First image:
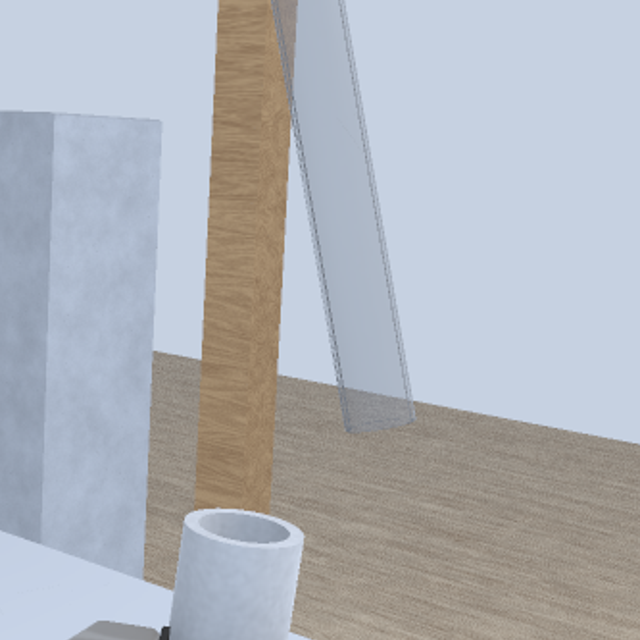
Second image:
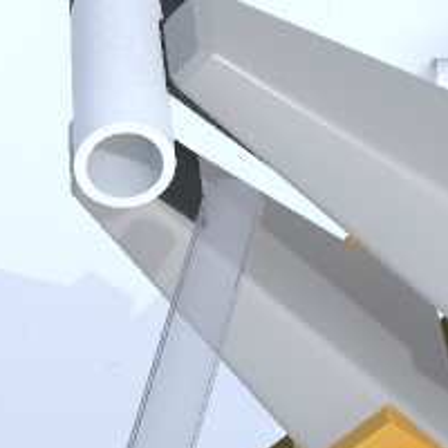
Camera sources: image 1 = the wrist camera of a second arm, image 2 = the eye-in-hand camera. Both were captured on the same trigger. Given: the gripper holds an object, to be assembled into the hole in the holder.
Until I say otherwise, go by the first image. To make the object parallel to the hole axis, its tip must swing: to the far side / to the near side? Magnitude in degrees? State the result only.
Far side, 5°
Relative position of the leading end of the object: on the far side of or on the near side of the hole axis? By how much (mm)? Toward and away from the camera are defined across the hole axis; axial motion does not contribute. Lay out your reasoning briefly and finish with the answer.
The first image: tip at [380, 425], hole at [244, 527]
The second image: tip at [234, 200], hole at [124, 165]
Let g be the gap along the axis, d the offset away from the first image's camera, and s the offset to the right in the first image
s ≈ 11.0 mm
In the first image it looks 10.9 mm out along the axis: 0.96 g + 0.29 d - 0.01 s = 10.9
In the second image it looks 4.5 mm out along the axis: 0.59 g - 0.59 d - 0.55 s = 4.5
Solving: g = 13.0 mm, d = -4.9 mm
Answer: Near side, 4.9 mm
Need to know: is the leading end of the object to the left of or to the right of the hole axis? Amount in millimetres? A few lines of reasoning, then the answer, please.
Tip at [380, 425], hole at [244, 527]
Gap along the axis ≈ 13.0 mm
Pushed straight in, it lands at [358, 562]
Its miss has a component of 117.7 px right
Scale that way ≈ 10.69 px/mm
Offset = 117.7 / 10.69 = 11.0 mm
Answer: Right, 11.0 mm
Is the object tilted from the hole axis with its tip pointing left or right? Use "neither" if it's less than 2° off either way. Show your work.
Tip at [380, 425]
30 mm back along its center line: [323, 94]
If it were straight, that would be at [435, 90]
The difference has a component of 109.6 px left
At about 11.36 px/mm, that's 109.6 / 11.36 = 9.6 mm
Its tail end leans asin(9.6 / 30) = 19° that way, so its tip points right
Answer: Right
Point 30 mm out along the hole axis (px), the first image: [291, 216]
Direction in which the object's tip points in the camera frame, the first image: [0.17, 0.98, 0.04]
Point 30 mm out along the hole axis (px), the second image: [135, 343]
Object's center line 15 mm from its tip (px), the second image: [202, 308]
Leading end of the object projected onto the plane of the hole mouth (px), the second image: [224, 128]
